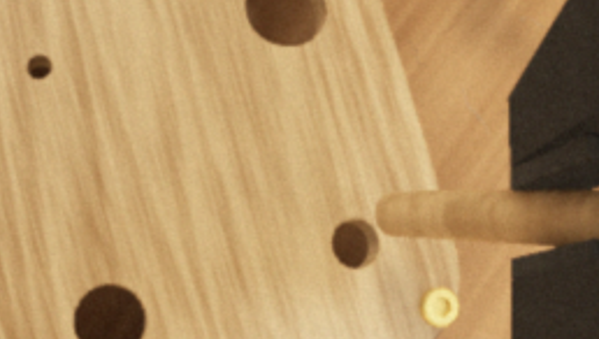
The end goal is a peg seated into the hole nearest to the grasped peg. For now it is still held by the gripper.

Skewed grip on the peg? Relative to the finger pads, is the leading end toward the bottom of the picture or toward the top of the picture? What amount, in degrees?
Up, 8°
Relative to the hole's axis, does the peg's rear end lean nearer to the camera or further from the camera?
Further
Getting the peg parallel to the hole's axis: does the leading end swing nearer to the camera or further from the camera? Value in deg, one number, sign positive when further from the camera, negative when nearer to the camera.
11
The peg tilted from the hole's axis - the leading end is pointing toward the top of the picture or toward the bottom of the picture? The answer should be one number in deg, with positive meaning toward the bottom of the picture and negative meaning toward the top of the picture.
-11
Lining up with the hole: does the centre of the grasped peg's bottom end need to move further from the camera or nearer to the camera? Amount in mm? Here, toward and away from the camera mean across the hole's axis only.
Nearer, 2.5 mm
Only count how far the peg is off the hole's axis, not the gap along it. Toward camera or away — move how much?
2.5 mm toward the camera.
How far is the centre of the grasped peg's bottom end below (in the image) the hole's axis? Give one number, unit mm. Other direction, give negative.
-2.1
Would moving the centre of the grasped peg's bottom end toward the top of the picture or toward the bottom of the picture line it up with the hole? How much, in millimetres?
Down, 2.1 mm
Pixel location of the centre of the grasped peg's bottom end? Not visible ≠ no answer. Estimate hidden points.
(393, 214)
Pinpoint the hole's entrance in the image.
(356, 243)
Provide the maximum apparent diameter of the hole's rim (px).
50 px
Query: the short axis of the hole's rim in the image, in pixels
47 px
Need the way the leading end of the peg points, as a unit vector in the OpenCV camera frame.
[-0.58, -0.15, 0.80]
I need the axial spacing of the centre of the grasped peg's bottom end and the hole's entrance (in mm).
9.2 mm
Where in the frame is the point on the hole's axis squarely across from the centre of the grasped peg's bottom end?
(380, 236)
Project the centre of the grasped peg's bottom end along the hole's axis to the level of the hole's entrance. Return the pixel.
(368, 222)
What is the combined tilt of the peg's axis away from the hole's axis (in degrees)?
16°
